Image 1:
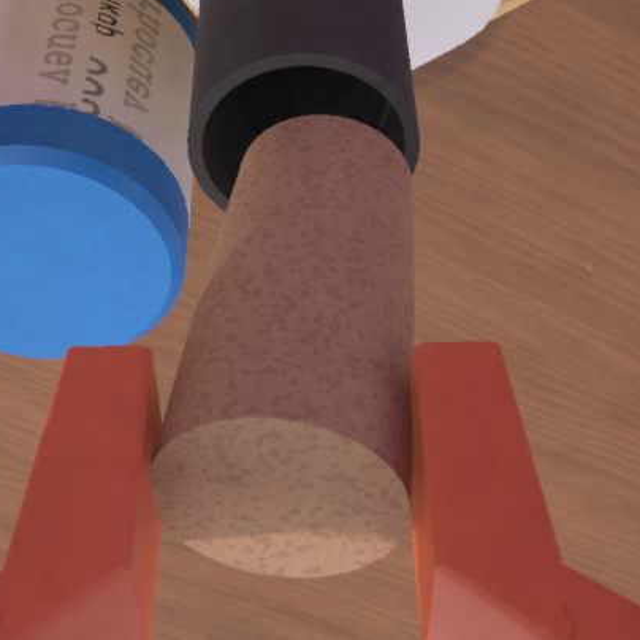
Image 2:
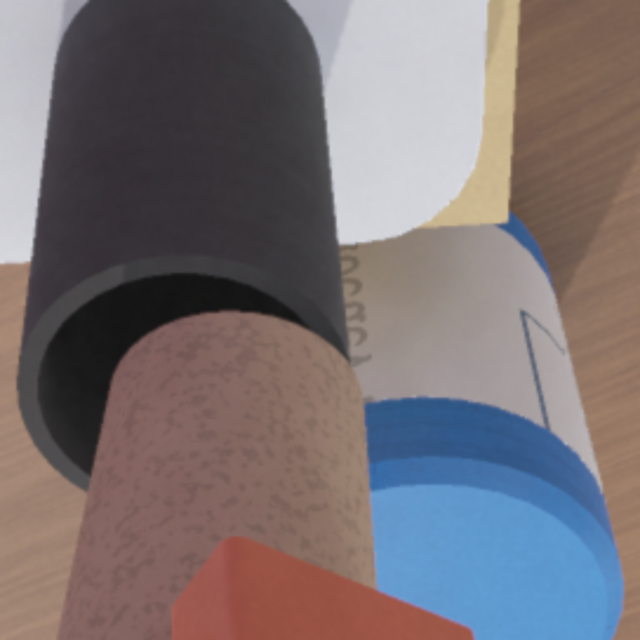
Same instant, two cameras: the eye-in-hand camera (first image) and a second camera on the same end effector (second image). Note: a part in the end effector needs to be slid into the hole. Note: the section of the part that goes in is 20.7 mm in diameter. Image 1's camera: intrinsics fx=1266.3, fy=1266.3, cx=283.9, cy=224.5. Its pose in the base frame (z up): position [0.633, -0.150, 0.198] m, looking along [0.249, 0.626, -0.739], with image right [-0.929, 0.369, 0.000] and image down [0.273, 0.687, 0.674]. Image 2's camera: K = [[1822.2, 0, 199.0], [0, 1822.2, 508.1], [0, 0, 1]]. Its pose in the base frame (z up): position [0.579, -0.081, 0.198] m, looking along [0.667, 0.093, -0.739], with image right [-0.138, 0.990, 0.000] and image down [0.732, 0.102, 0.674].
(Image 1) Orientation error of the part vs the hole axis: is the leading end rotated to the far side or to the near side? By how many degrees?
0 degrees

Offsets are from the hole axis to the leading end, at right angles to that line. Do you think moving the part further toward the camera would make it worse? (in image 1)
No

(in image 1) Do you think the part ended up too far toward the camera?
No

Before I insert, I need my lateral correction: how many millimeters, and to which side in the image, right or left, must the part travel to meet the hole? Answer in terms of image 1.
2.3 mm, left

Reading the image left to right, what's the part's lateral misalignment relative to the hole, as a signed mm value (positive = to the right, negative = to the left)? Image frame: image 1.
+2.3 mm

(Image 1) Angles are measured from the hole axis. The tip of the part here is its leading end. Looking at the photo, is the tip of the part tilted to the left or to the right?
To the right.

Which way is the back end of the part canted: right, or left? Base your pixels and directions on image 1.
It's canted left.
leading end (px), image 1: (325, 184)
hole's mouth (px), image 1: (303, 149)
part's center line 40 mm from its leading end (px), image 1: (279, 492)
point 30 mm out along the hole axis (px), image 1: (307, 362)
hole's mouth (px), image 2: (184, 394)
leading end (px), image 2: (236, 406)
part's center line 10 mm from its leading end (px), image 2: (228, 509)
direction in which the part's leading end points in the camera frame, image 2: [0.06, -0.75, 0.66]
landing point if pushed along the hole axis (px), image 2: (235, 388)
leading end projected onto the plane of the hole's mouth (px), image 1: (325, 171)

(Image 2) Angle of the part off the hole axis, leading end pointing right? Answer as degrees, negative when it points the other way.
4

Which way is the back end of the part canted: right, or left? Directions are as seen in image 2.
It's canted left.
